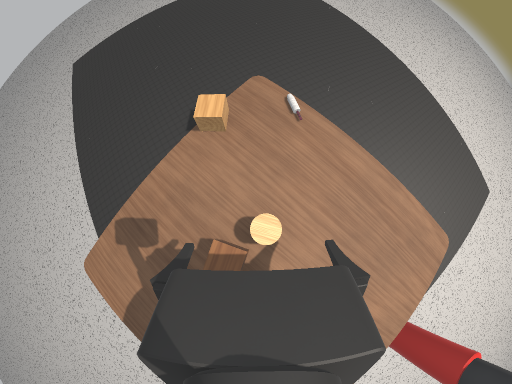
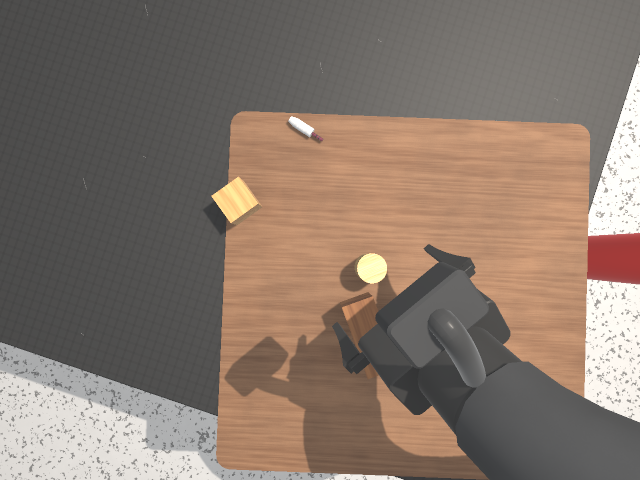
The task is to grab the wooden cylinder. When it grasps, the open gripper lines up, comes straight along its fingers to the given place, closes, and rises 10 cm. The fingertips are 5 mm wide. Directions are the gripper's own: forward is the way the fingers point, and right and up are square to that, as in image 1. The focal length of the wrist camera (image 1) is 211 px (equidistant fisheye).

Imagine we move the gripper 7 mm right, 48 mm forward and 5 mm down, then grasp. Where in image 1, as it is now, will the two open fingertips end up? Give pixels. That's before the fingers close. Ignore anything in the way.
(213, 220) and (317, 218)

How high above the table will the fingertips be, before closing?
27 mm

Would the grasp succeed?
Yes
